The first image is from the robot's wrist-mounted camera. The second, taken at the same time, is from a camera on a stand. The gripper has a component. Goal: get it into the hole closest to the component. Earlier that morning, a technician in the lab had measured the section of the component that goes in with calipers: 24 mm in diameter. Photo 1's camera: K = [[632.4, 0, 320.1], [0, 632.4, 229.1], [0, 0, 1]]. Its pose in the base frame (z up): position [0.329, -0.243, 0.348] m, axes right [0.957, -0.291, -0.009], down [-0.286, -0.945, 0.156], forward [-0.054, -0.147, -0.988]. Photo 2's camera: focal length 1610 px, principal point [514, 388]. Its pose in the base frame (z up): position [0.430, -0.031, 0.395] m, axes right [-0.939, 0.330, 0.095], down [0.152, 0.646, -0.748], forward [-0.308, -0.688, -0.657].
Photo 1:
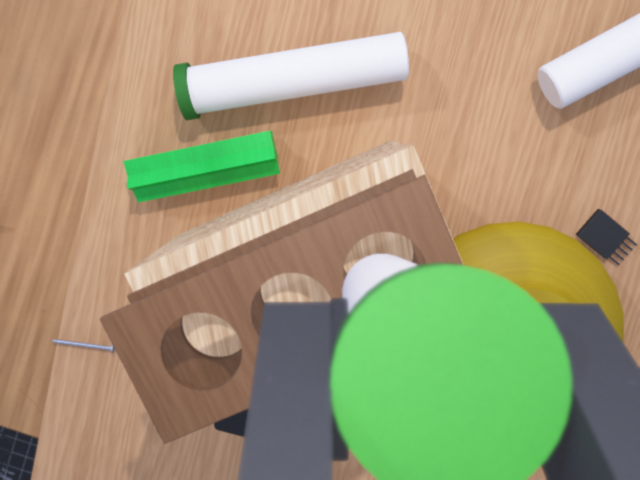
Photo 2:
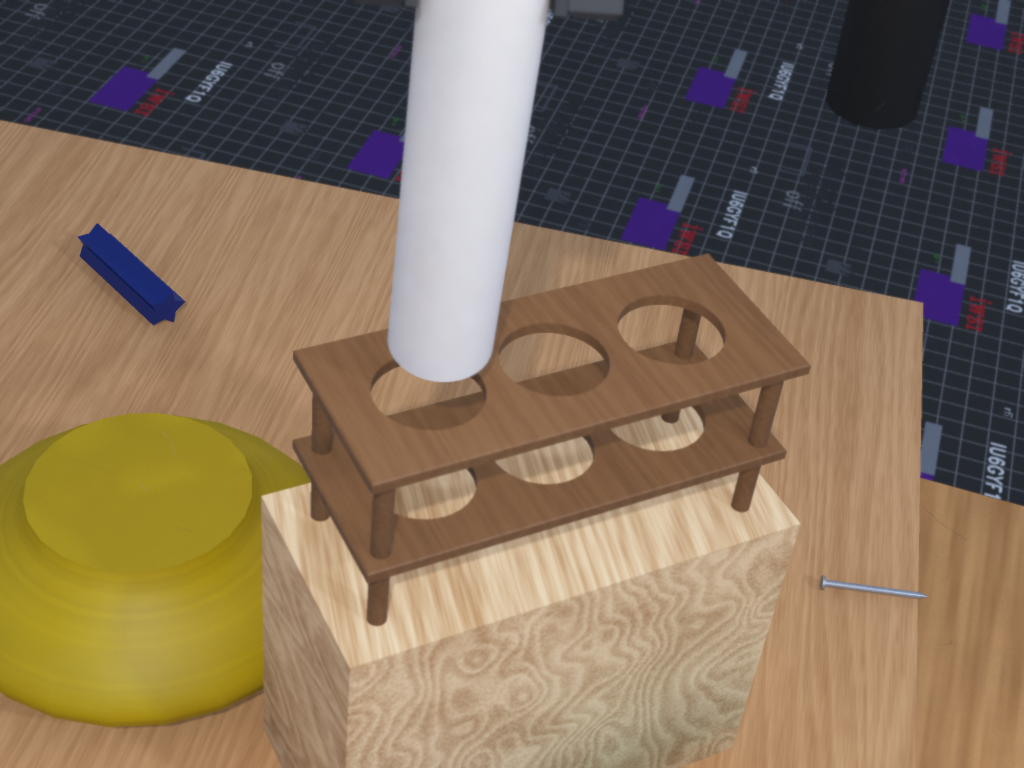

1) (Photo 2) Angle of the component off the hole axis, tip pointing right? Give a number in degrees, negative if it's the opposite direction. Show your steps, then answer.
Tip at [440, 344]
50 mm back along its center line: [460, 183]
If it were straight, that would be at [455, 158]
The difference has a component of 6.4 px right
At about 4.88 px/mm, that's 6.4 / 4.88 = 1.3 mm
Its rear end leans asin(1.3 / 50) = 1° that way, so its tip points left
Answer: -1
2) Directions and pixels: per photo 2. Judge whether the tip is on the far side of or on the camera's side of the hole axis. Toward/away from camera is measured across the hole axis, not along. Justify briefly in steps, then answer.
Photo 2: tip at [440, 344], hole at [428, 390]
Photo 1: tip at [381, 292], hole at [384, 273]
Let g be the gap along the axis, d the offset away from photo 2's camera, and s the offset to the right in photo 2
s ≈ 1.7 mm
In photo 2 it looks 10.7 mm out along the axis: 0.75 g + 0.66 d = 10.7
In photo 1 it looks 5.2 mm out along the axis: 0.24 g + 0.87 d - 0.42 s = 5.2
Solving: g = 10.9 mm, d = 3.8 mm
Answer: Far side
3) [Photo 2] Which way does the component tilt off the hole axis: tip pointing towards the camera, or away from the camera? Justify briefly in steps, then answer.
If it were straight, the component would be seen about 50° from end-on
It's seen about 41° from end-on
Its rear end leans 50 - 41 = 9° towards the camera, so its tip points away from the camera
Answer: Away
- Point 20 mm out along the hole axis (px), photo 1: [391, 288]
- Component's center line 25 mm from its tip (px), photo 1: [388, 301]
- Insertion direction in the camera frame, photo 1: [0.01, -0.16, 0.99]
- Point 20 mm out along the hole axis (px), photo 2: [434, 323]
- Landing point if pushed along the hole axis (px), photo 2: [437, 380]
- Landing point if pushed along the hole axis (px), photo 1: [378, 284]
